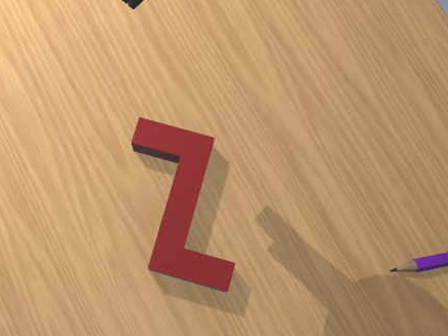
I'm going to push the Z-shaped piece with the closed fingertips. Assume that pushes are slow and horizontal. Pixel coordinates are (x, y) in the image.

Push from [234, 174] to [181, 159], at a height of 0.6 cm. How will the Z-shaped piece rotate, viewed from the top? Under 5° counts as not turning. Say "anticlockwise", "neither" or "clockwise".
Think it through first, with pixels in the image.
In the image, it goes mostly left.
The center of mass is at [181, 204].
The push's line passes above the center of mass.
Pushing left, above the center of mass, turns it counterclockwise.
Answer: anticlockwise
